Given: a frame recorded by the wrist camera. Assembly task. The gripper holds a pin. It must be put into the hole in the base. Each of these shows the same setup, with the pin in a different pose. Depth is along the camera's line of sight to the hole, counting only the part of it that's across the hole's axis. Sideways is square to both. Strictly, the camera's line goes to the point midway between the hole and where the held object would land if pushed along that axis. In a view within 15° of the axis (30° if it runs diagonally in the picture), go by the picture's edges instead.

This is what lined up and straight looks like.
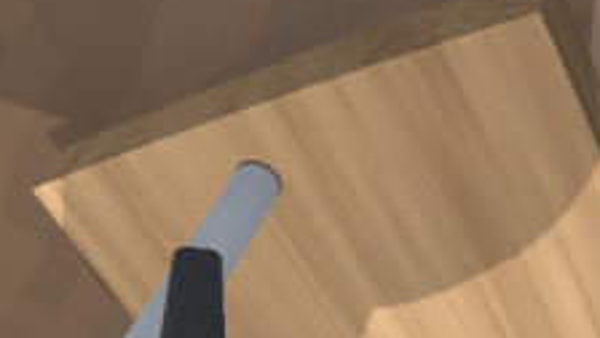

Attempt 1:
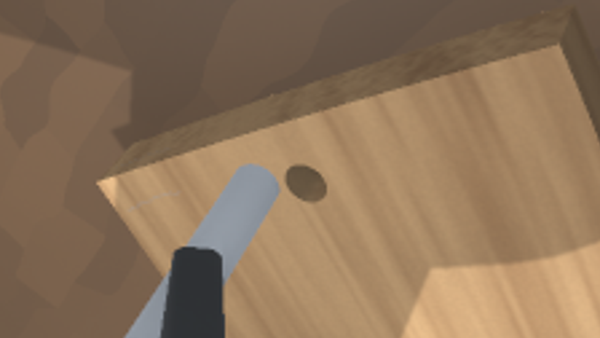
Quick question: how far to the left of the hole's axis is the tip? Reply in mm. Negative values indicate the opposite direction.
5.3
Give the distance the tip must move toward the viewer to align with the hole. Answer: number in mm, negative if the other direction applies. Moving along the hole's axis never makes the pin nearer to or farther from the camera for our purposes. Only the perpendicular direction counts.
-6.7
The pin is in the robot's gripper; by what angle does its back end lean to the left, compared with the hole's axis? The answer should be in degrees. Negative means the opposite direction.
-3
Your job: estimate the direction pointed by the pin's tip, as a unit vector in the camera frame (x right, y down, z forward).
[0.42, -0.68, 0.60]

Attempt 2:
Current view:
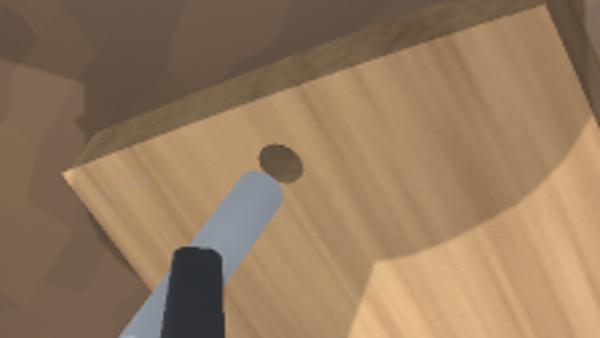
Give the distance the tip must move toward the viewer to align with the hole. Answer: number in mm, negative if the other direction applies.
-1.8
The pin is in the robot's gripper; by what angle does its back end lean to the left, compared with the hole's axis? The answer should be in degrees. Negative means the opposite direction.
3
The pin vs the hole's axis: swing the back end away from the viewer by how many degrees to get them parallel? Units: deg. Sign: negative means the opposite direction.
2
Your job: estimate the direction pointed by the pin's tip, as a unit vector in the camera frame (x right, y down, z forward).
[0.45, -0.64, 0.62]

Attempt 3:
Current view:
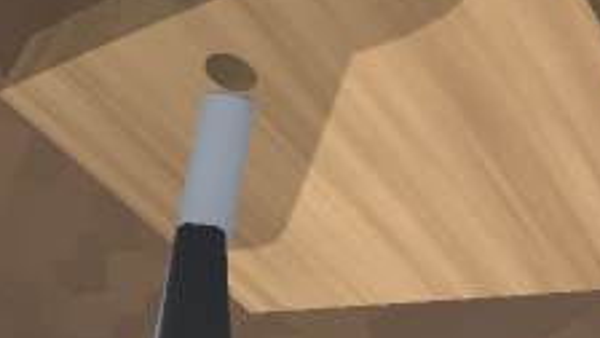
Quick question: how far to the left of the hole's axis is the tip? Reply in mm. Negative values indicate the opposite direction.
-1.2
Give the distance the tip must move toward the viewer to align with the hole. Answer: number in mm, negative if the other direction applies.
-0.3
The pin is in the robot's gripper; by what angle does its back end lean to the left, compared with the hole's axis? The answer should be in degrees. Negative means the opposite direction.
-13
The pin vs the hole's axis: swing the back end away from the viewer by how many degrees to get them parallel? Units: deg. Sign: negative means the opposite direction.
-22
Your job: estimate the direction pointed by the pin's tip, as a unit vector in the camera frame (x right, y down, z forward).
[0.19, -0.98, 0.01]

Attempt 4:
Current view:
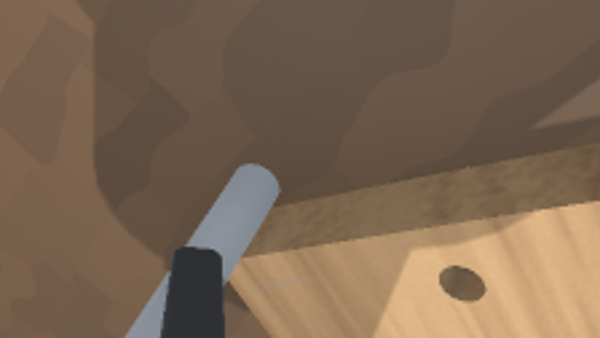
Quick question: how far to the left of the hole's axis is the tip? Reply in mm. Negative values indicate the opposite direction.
29.7
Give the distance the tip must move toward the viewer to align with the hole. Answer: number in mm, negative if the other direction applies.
-2.1
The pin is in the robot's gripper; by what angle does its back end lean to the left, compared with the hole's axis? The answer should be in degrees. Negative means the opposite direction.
-2
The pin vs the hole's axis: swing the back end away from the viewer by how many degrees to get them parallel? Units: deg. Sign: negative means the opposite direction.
5
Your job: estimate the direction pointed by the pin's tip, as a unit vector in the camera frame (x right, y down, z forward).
[0.42, -0.68, 0.60]

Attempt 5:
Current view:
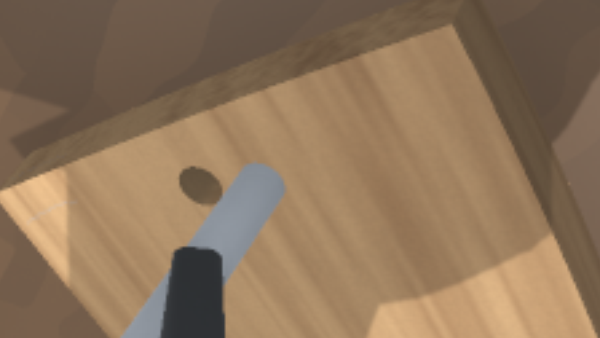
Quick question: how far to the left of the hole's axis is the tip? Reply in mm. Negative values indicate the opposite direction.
-6.5
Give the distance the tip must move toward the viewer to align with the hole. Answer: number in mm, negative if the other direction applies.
-8.5
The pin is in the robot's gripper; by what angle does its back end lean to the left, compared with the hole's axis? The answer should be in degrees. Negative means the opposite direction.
2
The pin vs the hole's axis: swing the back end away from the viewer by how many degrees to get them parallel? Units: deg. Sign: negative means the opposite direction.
-2
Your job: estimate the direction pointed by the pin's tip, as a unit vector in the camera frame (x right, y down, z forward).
[0.45, -0.68, 0.57]

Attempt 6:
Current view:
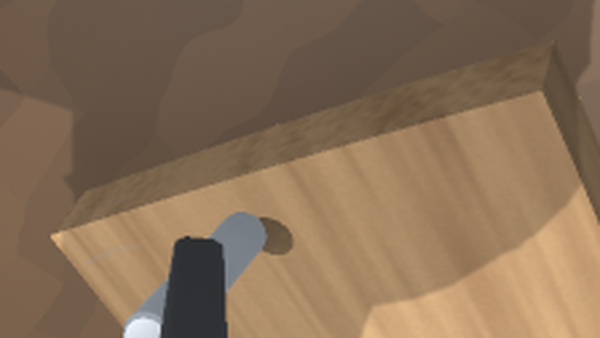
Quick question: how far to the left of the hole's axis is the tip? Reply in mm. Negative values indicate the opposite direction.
3.3
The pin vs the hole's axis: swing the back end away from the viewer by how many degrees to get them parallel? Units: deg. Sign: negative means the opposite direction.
21
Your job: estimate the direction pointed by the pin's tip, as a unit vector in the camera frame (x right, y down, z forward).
[0.35, -0.42, 0.84]
